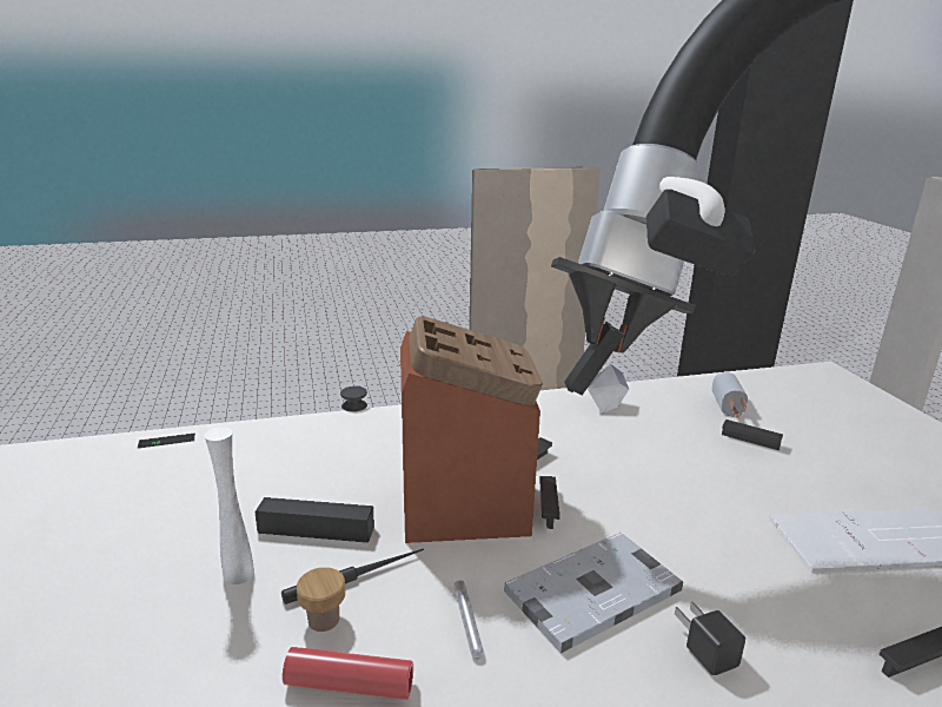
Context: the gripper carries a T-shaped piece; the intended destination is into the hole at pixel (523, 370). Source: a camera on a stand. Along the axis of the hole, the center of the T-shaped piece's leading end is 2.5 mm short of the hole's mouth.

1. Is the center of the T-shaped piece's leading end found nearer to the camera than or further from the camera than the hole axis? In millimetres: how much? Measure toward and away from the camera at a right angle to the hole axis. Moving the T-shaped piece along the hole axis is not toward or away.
Unclear from this view: somewhere between 7.0 mm nearer and 4.0 mm further. A closer look or another angle would help.

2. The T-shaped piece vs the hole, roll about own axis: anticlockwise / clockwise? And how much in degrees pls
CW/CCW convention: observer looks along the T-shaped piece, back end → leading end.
Unclear from this view: probably between 14.0° clockwise and 15.0° anticlockwise. I'd look again from closer, or from another side.

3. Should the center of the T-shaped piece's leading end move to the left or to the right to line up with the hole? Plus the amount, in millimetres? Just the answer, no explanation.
Left, 39.5 mm

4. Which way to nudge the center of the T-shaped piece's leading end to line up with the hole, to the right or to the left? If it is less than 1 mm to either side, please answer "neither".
Left

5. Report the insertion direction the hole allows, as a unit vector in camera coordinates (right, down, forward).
[-0.34, 0.87, 0.34]

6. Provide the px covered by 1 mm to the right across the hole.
1.3

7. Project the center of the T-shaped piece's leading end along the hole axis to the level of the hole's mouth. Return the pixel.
(572, 393)

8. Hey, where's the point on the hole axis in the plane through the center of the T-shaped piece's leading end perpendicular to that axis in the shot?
(525, 367)
